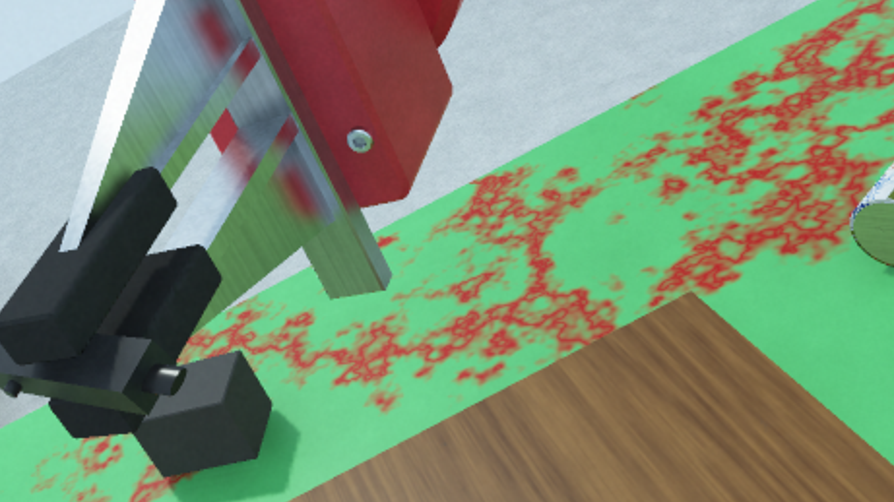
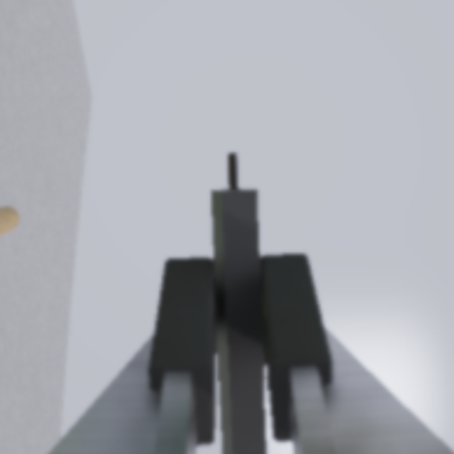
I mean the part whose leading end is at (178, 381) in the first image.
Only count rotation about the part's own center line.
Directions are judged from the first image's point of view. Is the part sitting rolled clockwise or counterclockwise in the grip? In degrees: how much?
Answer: Counterclockwise, 13 degrees
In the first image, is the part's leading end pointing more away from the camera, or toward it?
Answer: Toward
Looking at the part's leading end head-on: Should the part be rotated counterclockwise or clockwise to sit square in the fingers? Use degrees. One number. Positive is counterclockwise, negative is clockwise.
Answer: -13
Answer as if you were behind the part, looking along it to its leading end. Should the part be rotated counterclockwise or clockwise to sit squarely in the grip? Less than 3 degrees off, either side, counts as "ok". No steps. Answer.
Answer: Counterclockwise
